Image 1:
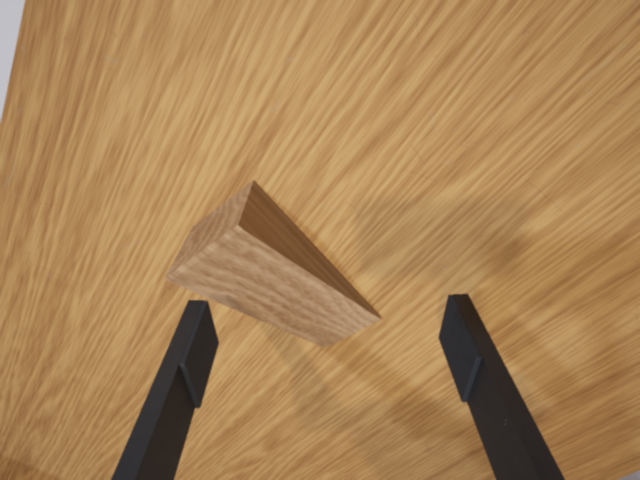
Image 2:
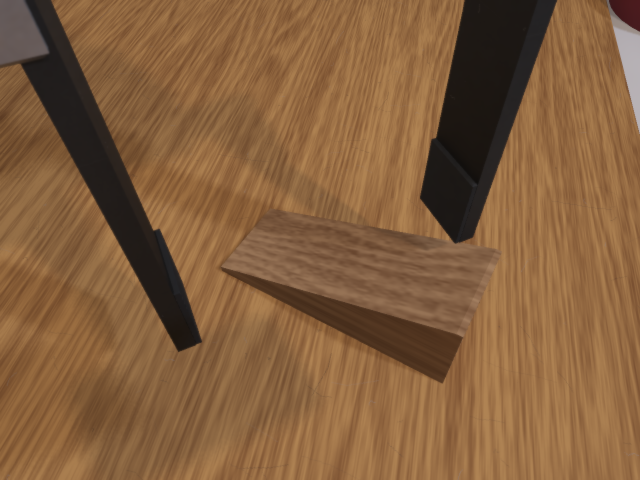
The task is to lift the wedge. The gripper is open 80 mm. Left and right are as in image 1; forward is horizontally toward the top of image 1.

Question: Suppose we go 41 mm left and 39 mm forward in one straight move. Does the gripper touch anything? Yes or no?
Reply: No
